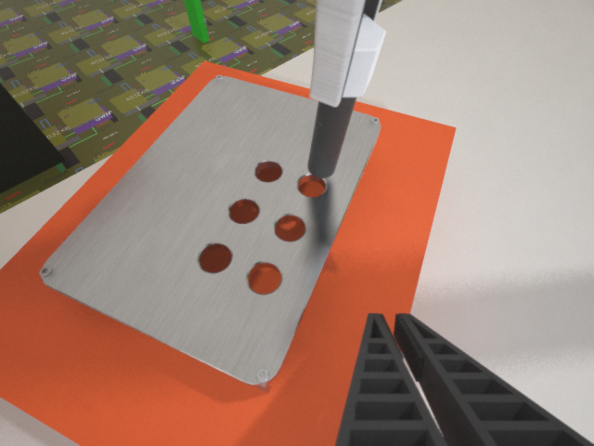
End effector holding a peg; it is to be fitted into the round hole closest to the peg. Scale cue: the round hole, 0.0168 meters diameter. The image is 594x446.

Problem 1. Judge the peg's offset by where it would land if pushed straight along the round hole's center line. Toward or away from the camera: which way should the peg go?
Toward the camera
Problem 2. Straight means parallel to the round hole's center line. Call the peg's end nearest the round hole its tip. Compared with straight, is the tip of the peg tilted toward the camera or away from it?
The tip is tilted 4° away from the camera.
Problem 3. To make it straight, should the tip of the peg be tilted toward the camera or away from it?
The tip should be tilted 4° toward the camera.
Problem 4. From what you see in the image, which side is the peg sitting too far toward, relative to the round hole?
The right
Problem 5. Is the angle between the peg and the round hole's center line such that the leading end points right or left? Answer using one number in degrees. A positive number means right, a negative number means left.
-5
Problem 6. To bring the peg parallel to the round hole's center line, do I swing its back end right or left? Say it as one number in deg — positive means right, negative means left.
-5
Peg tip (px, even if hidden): [321, 168]
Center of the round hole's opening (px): [311, 185]
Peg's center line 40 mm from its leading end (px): [333, 116]
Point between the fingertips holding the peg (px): [339, 72]
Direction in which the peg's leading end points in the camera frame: [-0.08, 0.46, 0.88]
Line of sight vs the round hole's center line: 39°
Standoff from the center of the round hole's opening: 7.8 mm
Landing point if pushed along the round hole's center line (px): [320, 177]
